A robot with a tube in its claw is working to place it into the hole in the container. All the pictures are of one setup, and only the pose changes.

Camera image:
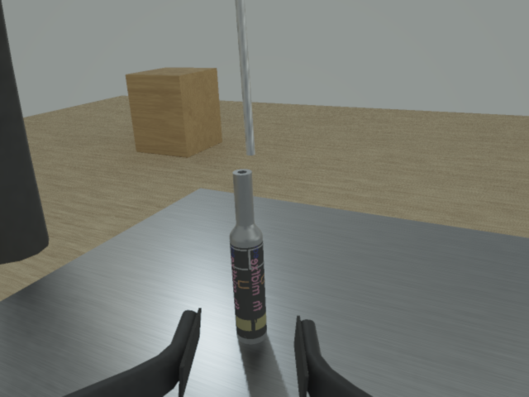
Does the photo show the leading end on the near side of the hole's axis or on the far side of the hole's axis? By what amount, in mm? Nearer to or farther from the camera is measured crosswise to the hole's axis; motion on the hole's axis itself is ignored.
1.3 mm to the near side
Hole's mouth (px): (242, 172)
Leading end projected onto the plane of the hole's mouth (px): (251, 172)
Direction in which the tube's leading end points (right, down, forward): [0.06, 0.93, 0.36]

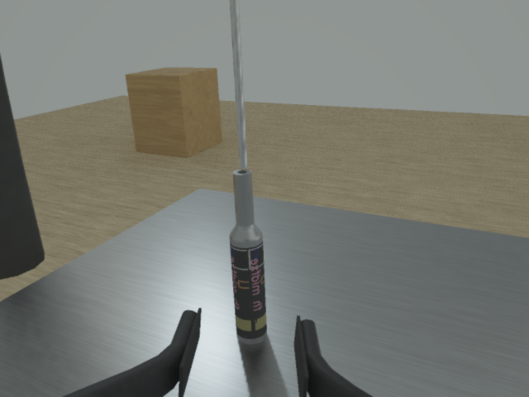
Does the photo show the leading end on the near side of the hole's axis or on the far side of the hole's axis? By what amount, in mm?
8.6 mm to the far side
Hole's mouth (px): (242, 172)
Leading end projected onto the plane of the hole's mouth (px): (243, 167)
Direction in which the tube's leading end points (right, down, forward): [0.04, 0.93, 0.37]

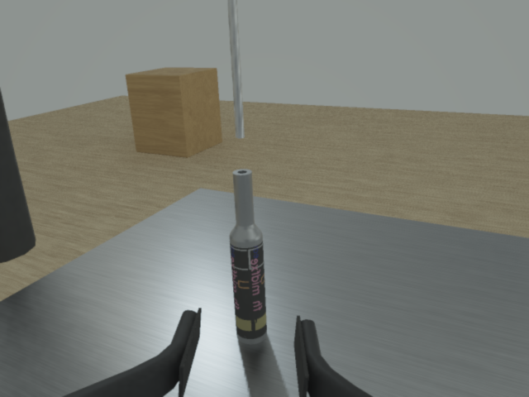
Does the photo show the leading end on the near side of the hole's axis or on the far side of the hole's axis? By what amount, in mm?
0.0 mm
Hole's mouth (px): (242, 172)
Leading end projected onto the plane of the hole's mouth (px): (242, 172)
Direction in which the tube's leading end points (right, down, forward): [0.04, 0.93, 0.37]

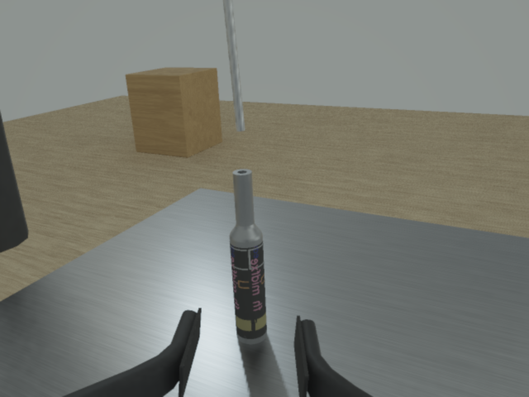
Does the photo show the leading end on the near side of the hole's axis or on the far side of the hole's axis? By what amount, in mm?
0.9 mm to the far side
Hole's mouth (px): (242, 172)
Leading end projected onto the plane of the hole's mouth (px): (243, 171)
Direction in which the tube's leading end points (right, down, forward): [0.08, 0.93, 0.35]

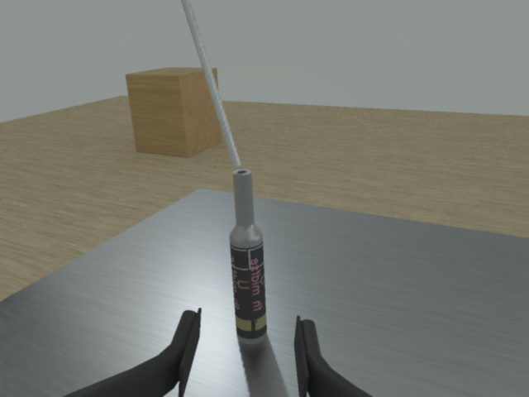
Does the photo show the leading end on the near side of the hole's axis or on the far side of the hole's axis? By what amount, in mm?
1.6 mm to the far side
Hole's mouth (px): (242, 172)
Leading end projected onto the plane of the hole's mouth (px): (237, 171)
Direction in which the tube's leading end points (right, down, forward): [0.30, 0.95, 0.08]
